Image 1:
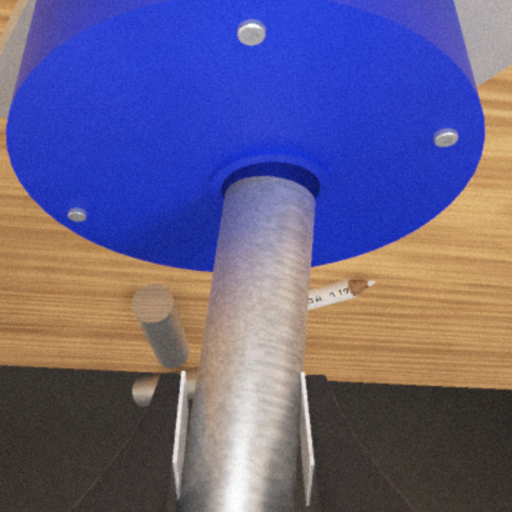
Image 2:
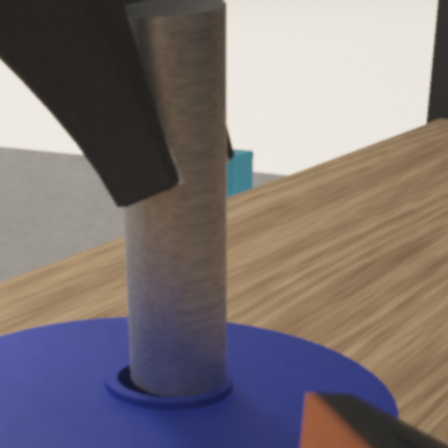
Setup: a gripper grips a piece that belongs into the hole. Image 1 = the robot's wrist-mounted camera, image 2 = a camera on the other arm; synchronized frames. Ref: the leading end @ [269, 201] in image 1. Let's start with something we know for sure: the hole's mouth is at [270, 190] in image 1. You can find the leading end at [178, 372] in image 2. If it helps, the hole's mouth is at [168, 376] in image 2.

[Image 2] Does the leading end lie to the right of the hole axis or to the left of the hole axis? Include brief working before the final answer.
Leading end at [178, 372], hole at [168, 376]
Gap along the axis ≈ 1.4 mm
Pushed straight in, it lands at [178, 379]
Its miss has a component of 10.0 px to the right
Scale that way ≈ 4.58 px/mm
Offset = 10.0 / 4.58 = 2.2 mm
So: Right

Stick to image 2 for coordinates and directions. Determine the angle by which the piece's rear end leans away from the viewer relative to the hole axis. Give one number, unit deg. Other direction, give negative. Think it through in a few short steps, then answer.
Leading end at [178, 372]
50 mm back along its center line: [173, 151]
If it were straight, that would be at [182, 144]
The difference has a component of 4.9 px toward the viewer
At about 0.84 px/mm, that's 4.9 / 0.84 = 5.8 mm
Its rear end leans asin(5.8 / 50) = 7° that way, so its leading end points away from the viewer
So: -7

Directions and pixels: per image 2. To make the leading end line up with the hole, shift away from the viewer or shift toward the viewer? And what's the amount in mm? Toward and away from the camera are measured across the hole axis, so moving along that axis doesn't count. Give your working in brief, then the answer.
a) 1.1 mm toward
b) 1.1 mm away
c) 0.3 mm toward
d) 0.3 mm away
Image 2: leading end at [178, 372], hole at [168, 376]
Image 1: leading end at [269, 201], hole at [270, 190]
Let g be the gap along the axis, d the offset away from image 2's camera, and s the offset to the right in image 2
s ≈ 2.2 mm
In image 2 it looks 0.9 mm out along the axis: 0.93 g + 0.38 d = 0.9
In image 1 it looks -0.3 mm across the axis (right is positive): 0.94 d + 0.35 s = -0.3
Solving: g = 1.4 mm, d = -1.1 mm
So: b

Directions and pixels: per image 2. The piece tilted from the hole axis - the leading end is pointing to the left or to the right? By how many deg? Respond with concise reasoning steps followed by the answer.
Leading end at [178, 372]
50 mm back along its center line: [173, 151]
If it were straight, that would be at [182, 144]
The difference has a component of 8.9 px to the left
At about 5.05 px/mm, that's 8.9 / 5.05 = 1.8 mm
Its rear end leans asin(1.8 / 50) = 2° that way, so its leading end points to the right
So: Right, 2 degrees
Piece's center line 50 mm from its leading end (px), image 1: [244, 423]
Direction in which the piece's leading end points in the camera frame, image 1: [0.14, -0.86, 0.48]
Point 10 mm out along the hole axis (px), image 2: [169, 334]
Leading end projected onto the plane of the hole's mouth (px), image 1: [269, 195]
